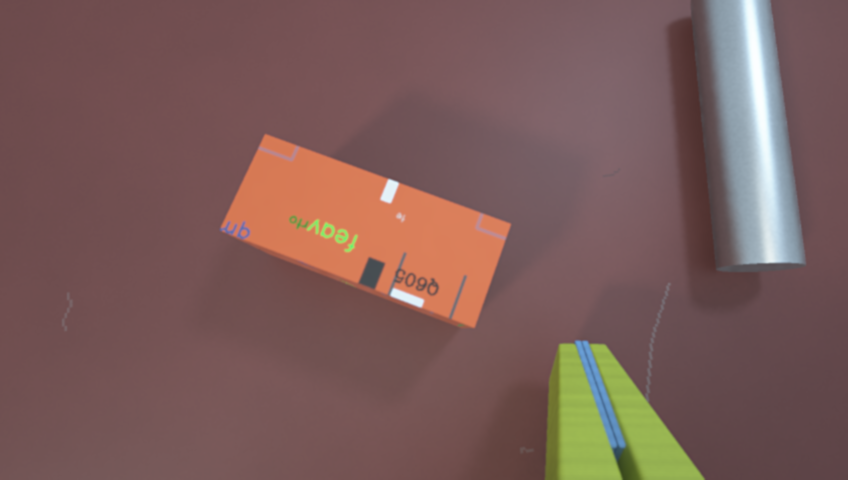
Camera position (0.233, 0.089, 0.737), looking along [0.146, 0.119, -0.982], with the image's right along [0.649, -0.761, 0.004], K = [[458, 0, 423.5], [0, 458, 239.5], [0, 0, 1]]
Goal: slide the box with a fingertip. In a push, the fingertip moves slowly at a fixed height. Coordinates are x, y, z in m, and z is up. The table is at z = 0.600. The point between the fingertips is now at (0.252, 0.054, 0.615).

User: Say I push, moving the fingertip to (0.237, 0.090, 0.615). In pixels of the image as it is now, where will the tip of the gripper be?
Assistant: (428, 312)

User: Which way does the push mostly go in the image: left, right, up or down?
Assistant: left

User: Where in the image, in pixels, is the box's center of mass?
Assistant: (373, 241)

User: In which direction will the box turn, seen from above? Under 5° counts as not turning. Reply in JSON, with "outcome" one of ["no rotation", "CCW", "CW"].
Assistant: {"outcome": "CW"}
